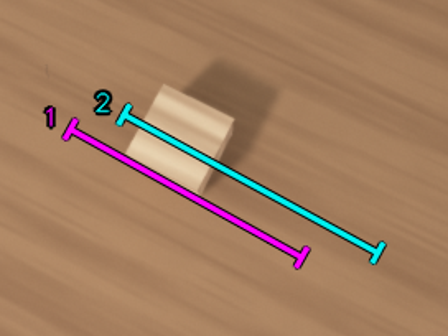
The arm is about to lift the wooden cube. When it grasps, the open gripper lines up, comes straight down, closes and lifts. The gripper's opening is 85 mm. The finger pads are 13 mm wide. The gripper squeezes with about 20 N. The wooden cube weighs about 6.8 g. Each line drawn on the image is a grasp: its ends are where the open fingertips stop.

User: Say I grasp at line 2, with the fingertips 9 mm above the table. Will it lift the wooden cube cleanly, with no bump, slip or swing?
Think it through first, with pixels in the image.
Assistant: Open fingertips: [124, 114] and [377, 252]
Way in: clear.
The fingers overlap it by 14 mm from their tips.
Width at the pads: 22 mm
Once gripped, the pads press on it head-on.
Weight: about 6.8 g
Center of mass: [182, 143], 1 mm horizontally from the middle of where it's gripped
The pads can hold that.
Answer: Yes.
